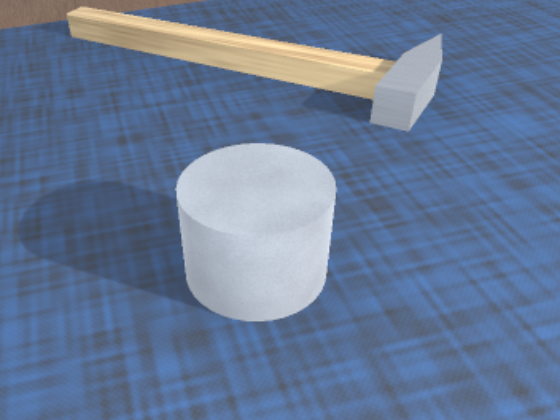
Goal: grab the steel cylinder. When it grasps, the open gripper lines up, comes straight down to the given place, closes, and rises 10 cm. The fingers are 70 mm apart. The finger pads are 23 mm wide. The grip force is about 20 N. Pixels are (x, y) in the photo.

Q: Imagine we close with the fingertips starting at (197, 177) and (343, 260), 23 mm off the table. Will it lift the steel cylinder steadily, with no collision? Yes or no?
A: Yes
